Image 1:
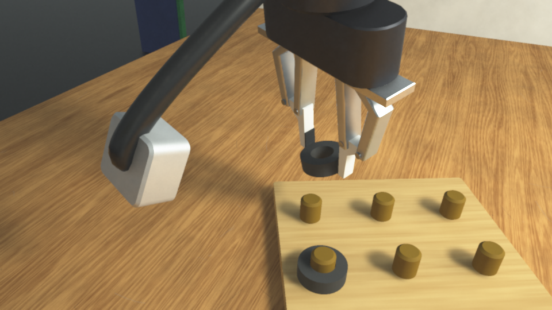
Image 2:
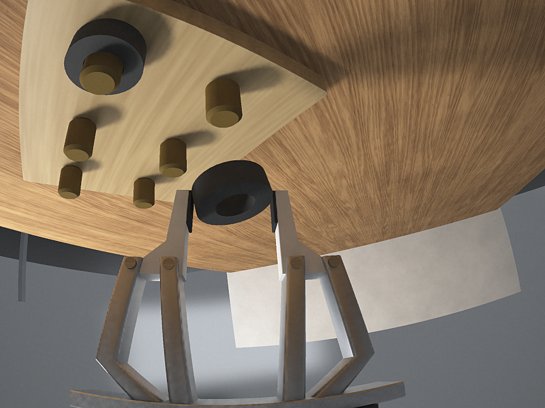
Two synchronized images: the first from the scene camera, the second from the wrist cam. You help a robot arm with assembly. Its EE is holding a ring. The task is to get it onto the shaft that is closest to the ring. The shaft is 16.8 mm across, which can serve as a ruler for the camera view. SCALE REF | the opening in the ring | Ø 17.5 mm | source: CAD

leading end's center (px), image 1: (324, 164)
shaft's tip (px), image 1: (311, 198)
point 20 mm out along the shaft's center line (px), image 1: (313, 177)
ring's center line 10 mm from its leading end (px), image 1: (322, 153)
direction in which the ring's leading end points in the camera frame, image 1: [0.20, 0.84, 0.50]
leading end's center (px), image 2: (229, 184)
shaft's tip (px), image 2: (224, 119)
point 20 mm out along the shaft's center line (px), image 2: (227, 157)
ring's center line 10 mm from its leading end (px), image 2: (234, 203)
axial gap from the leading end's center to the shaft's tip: 27.8 mm
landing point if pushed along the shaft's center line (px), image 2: (224, 132)
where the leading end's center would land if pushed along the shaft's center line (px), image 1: (321, 193)

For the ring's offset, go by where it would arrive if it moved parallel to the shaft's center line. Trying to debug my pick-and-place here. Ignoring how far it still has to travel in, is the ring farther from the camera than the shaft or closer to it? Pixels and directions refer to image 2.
Farther

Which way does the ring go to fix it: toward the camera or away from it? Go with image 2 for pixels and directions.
Toward the camera, 10.4 mm.

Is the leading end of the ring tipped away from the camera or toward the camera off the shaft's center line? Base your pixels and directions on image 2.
away

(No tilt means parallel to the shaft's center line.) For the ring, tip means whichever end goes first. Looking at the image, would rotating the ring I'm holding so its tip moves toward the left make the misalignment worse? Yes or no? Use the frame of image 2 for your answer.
Yes

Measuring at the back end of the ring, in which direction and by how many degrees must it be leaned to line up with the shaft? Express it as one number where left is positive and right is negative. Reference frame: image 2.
+10°
